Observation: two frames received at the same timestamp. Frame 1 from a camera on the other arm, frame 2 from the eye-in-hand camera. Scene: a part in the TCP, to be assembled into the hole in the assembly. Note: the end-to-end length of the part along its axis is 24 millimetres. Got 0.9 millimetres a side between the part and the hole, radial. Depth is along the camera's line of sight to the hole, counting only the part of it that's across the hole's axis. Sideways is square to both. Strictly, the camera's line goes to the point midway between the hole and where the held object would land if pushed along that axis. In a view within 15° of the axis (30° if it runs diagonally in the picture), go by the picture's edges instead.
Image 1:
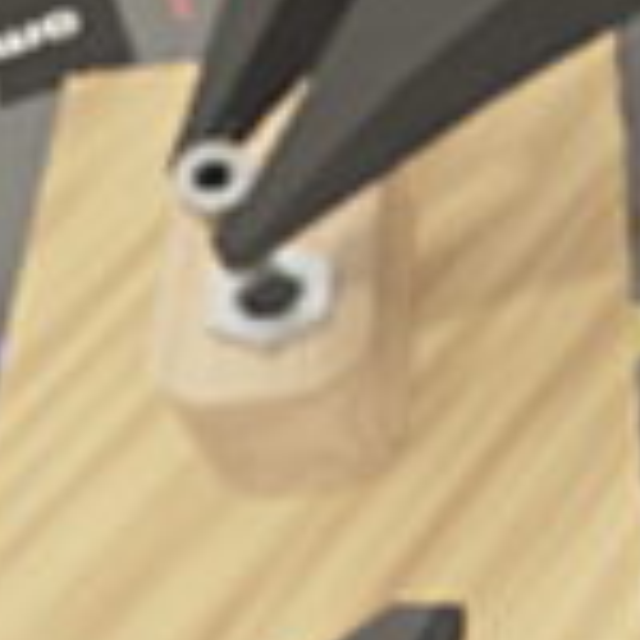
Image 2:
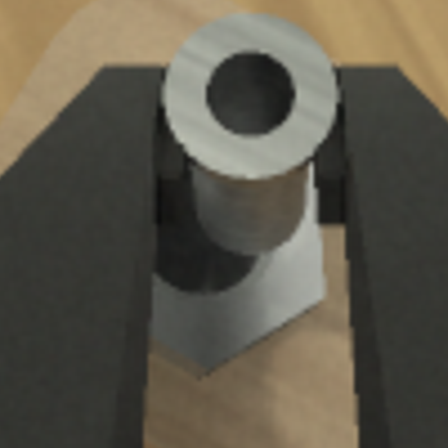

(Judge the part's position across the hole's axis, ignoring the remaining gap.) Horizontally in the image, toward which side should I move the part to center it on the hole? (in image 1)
The right.
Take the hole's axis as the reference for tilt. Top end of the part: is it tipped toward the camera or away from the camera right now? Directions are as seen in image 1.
toward
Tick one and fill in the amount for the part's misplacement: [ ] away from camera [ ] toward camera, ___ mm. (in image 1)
Away from camera, 2.6 mm
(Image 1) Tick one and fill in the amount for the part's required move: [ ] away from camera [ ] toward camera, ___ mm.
Toward camera, 2.6 mm
